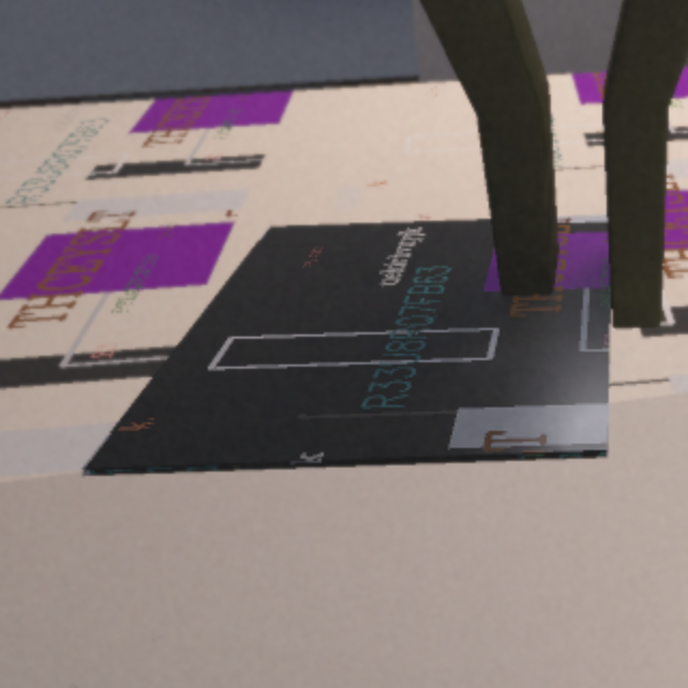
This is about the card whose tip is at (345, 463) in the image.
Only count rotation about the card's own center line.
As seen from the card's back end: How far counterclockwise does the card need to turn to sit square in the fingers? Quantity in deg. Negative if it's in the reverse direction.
0
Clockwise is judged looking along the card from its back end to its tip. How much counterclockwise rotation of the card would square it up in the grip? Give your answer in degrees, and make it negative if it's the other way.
0
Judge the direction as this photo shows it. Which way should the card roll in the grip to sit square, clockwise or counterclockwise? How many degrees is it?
0°
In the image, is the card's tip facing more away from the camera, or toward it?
toward
